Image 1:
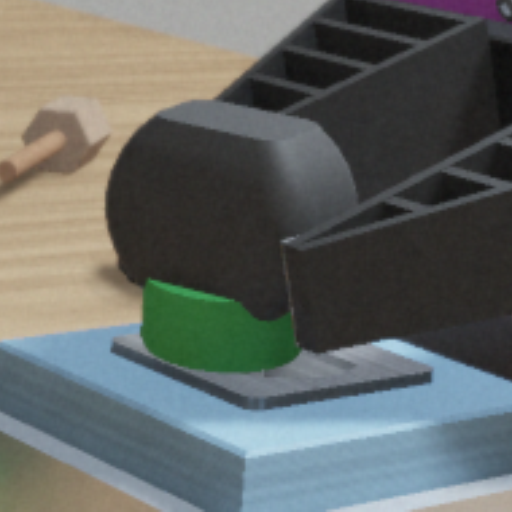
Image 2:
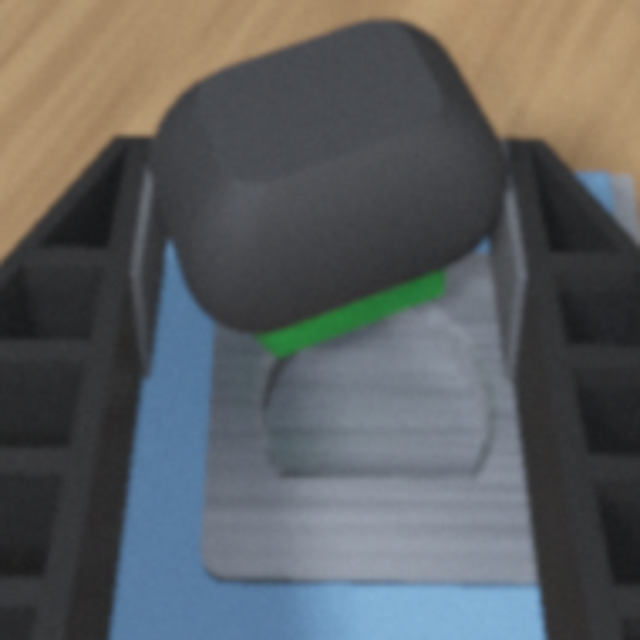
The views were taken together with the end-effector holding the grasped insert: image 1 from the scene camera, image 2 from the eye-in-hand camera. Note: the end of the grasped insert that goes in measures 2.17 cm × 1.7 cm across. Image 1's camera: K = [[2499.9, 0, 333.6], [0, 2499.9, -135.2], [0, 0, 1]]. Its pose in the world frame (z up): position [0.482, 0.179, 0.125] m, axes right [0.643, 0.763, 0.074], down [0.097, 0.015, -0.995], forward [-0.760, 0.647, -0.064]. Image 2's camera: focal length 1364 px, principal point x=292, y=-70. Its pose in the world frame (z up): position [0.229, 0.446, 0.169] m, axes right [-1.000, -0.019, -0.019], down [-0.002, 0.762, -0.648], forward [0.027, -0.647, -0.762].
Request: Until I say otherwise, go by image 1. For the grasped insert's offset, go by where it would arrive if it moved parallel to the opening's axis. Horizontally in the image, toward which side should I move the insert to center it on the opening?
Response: The right.
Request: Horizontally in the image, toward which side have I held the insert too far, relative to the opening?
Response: The left.
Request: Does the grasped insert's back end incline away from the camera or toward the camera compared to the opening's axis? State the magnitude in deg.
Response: Toward, 5°
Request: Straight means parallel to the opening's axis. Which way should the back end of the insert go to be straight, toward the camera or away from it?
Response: Away from the camera, by 5°.
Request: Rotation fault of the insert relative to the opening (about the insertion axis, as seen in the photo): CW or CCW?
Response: CCW
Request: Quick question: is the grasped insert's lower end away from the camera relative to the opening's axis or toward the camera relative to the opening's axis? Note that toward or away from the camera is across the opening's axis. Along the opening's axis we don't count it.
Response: Toward
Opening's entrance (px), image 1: x=271, y=353
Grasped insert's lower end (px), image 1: x=222, y=345
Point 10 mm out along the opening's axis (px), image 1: x=277, y=281
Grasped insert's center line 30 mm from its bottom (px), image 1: x=237, y=124
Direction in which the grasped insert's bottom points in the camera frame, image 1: [-0.07, 0.99, 0.15]
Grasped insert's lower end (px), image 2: x=339, y=278
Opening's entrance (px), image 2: x=374, y=402
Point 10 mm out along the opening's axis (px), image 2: x=377, y=361
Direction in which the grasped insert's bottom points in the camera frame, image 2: [0.08, 0.69, 0.72]
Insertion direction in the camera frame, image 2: [0.02, 0.65, 0.76]
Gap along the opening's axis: 3 mm
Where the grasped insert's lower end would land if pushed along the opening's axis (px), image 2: x=338, y=292
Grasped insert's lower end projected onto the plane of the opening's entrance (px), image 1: x=220, y=369
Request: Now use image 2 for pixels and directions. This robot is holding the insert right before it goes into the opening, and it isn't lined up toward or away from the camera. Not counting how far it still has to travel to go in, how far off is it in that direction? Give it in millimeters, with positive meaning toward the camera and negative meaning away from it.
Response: -11 mm
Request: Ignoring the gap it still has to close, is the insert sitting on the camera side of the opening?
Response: No
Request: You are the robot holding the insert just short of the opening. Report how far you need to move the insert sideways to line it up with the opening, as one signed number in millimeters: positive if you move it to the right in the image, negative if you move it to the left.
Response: +4 mm
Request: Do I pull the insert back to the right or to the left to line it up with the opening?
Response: right
